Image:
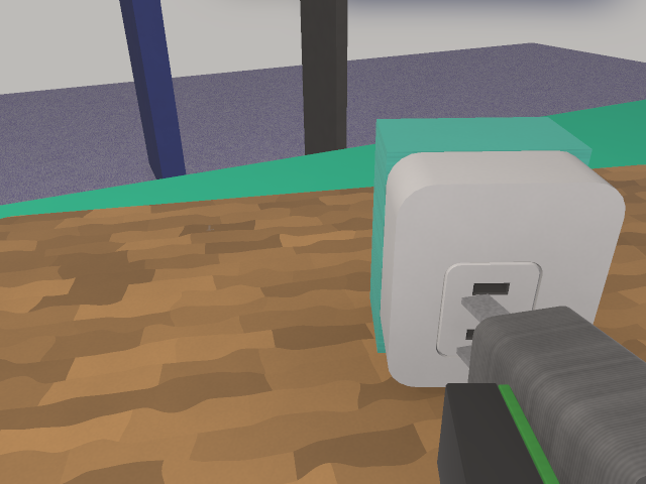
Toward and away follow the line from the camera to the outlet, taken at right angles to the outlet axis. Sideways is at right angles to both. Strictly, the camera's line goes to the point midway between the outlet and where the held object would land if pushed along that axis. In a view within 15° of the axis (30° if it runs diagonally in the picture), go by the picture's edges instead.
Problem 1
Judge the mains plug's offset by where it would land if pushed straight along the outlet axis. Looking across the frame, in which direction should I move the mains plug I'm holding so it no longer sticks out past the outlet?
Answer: To the right.
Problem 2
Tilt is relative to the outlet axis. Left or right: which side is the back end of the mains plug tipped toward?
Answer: Right
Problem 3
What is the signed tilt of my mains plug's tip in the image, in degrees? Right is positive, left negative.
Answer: -15°
